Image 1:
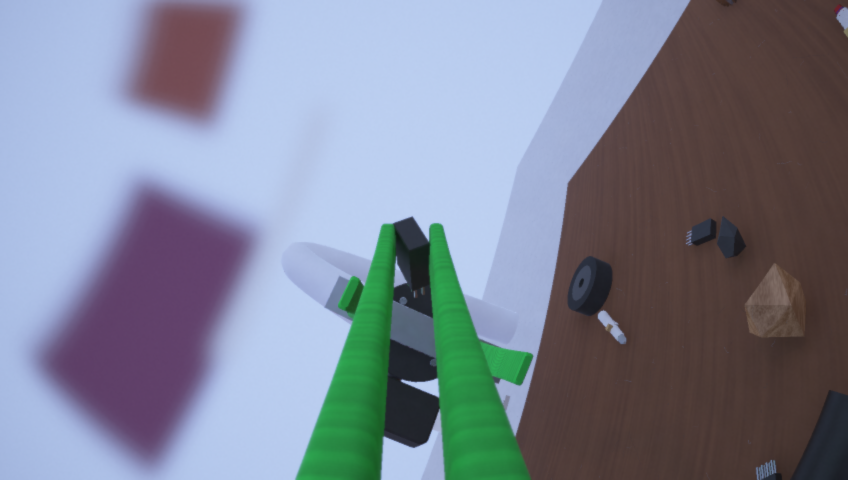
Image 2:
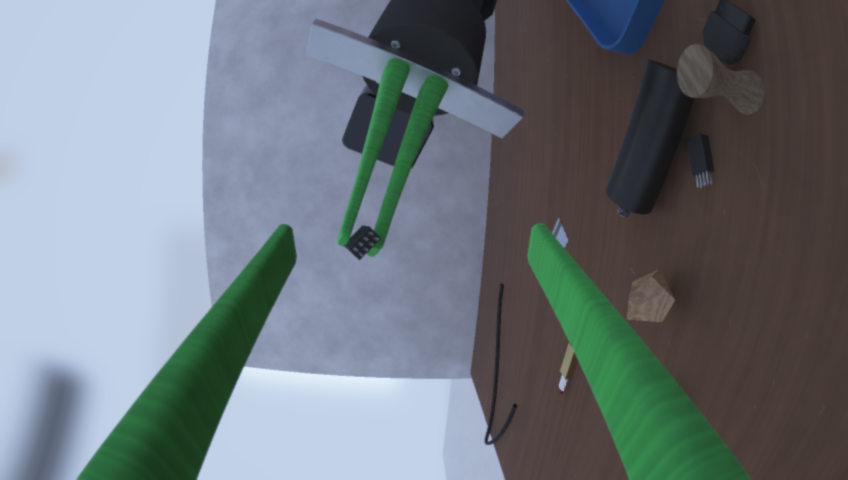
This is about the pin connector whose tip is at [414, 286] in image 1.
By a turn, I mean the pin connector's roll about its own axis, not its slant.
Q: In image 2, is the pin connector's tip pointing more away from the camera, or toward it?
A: Toward
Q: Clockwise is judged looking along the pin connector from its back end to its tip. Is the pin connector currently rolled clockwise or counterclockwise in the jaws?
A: Counterclockwise
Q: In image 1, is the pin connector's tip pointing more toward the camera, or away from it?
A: Away
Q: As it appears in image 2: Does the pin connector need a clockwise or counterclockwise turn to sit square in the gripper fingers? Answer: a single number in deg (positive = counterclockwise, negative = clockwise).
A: 24
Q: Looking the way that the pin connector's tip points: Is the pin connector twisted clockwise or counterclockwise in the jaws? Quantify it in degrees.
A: Counterclockwise, 24°
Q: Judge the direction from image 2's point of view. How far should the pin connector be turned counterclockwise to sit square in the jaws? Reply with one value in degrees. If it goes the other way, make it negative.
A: 24
